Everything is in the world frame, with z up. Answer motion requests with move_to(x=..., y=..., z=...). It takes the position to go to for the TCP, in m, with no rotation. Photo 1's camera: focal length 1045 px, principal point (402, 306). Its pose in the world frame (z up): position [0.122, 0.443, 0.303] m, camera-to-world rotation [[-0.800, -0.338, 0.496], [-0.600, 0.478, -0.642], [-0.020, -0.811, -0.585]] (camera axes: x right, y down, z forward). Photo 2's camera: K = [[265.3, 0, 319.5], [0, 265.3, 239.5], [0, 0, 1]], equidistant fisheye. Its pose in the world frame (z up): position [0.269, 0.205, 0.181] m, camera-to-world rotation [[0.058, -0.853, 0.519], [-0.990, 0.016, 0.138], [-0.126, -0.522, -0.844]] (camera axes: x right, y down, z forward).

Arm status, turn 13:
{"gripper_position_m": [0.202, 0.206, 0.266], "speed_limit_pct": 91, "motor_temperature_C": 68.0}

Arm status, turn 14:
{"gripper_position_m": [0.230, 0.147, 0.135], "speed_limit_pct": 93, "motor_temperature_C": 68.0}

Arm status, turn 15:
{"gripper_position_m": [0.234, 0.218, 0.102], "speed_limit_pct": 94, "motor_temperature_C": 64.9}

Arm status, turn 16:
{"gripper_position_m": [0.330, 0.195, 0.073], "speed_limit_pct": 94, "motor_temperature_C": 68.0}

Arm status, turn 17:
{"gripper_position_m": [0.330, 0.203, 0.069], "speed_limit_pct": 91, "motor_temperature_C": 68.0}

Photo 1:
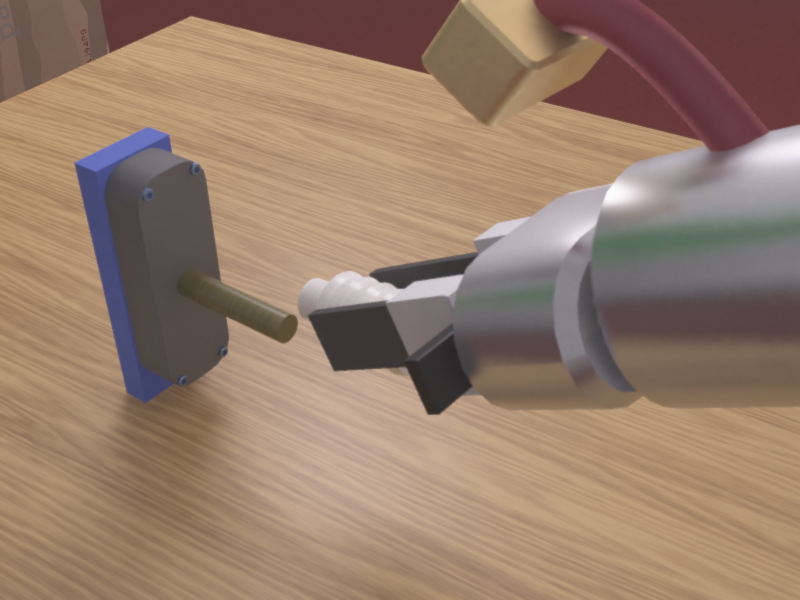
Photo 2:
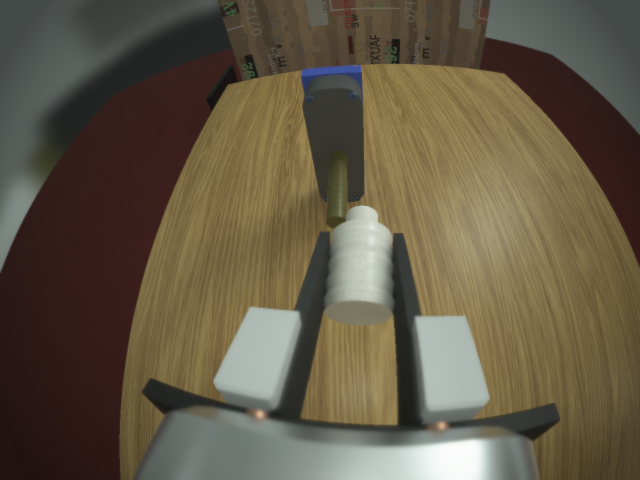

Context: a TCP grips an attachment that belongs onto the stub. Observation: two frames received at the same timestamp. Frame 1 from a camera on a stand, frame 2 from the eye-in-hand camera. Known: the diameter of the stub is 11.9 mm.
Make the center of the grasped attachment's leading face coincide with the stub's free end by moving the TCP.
move_to(x=0.331, y=0.217, z=0.062)
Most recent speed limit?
91%
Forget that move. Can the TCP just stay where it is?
move_to(x=0.330, y=0.203, z=0.069)
